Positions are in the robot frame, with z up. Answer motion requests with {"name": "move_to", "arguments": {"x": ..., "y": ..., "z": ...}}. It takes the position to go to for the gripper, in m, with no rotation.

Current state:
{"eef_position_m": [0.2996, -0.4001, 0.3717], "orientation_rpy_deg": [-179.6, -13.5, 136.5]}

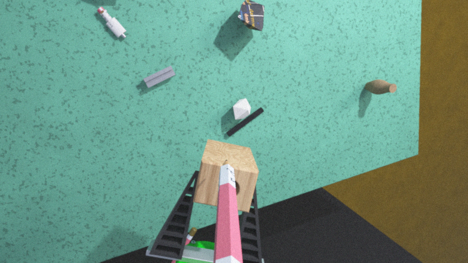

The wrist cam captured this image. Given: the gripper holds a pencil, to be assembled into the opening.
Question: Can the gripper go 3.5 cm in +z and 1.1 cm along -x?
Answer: {"name": "move_to", "arguments": {"x": 0.2886, "y": -0.4001, "z": 0.4067}}
